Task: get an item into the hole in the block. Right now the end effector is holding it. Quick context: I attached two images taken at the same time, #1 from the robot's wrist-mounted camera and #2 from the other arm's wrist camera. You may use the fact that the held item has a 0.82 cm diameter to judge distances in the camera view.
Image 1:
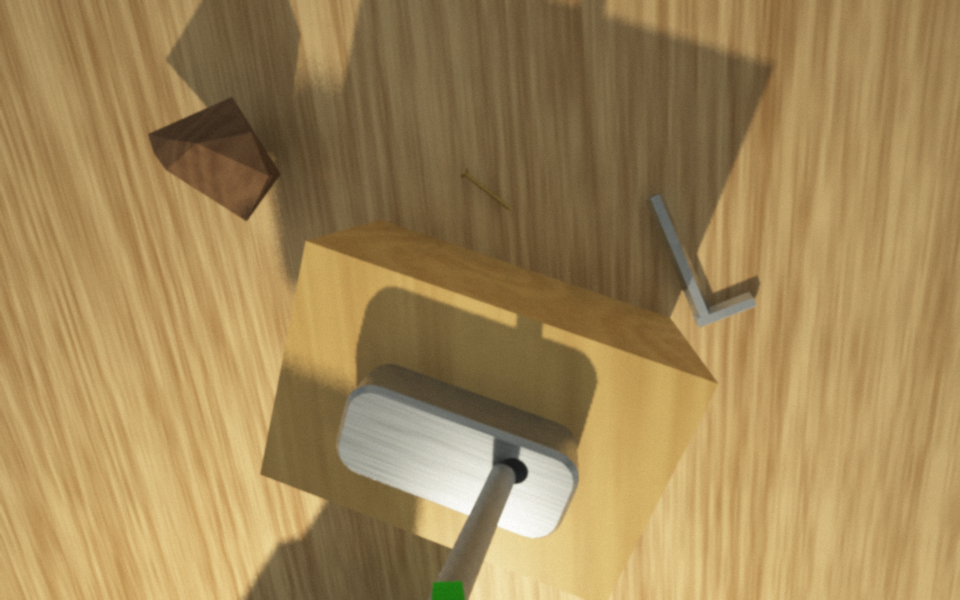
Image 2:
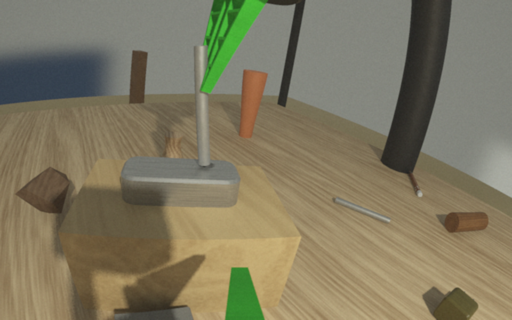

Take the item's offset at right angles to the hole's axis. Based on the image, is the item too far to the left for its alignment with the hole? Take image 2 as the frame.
Yes
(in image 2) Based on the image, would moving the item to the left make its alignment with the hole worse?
Yes
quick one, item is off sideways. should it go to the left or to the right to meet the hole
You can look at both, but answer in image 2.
to the right
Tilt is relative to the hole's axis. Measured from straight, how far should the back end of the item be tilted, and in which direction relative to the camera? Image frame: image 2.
2°, away from the camera
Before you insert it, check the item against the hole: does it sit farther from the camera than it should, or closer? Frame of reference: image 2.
Closer
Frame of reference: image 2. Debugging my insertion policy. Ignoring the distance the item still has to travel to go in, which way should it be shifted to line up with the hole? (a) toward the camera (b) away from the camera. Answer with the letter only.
b
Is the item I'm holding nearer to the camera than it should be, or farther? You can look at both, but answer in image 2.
It's nearer than it should be.
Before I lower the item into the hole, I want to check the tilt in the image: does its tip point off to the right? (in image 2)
Yes
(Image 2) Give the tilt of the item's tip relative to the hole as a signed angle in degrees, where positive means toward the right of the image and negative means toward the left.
+8°
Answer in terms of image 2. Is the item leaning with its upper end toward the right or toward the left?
Its upper end is leaning toward the left.
